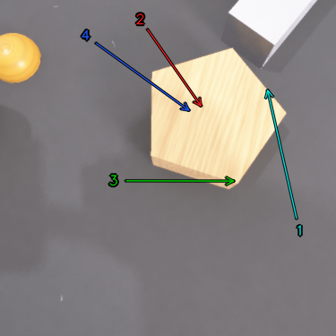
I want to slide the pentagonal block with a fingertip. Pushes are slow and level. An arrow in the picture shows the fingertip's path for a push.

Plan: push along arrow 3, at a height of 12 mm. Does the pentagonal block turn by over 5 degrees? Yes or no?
Yes
